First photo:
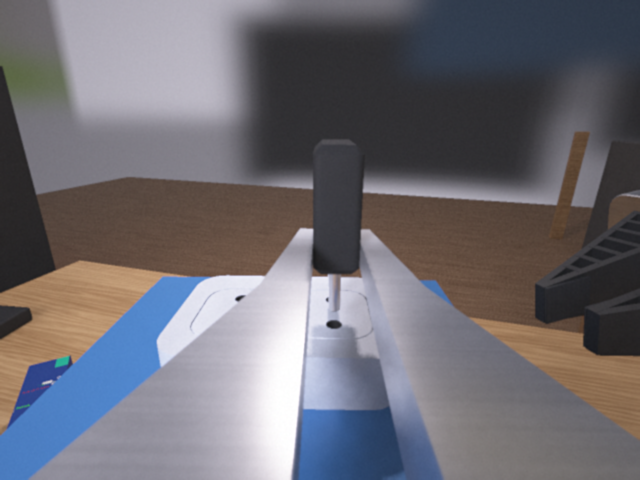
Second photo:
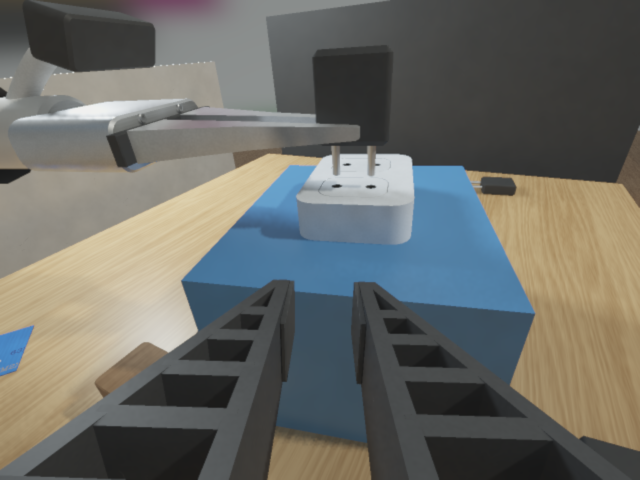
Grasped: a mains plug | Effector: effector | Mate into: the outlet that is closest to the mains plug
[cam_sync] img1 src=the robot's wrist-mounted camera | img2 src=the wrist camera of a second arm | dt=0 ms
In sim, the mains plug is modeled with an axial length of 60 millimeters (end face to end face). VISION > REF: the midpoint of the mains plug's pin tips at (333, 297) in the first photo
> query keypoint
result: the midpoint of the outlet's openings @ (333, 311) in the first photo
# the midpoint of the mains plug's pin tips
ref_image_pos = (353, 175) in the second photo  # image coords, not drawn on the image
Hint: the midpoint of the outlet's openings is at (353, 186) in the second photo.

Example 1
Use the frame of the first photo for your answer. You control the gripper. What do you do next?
It's lined up and straight, so slide it straight in.
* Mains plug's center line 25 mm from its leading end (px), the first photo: (334, 238)
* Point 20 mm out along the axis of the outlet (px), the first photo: (334, 266)
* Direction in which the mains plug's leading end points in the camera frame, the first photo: [-0.01, 0.94, 0.33]
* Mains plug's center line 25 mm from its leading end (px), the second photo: (353, 127)
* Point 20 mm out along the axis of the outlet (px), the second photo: (353, 150)
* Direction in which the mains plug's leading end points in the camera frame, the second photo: [0.06, 0.87, 0.50]
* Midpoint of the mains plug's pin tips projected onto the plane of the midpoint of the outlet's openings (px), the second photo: (353, 186)
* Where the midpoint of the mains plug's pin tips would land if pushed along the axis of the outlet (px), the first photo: (333, 311)
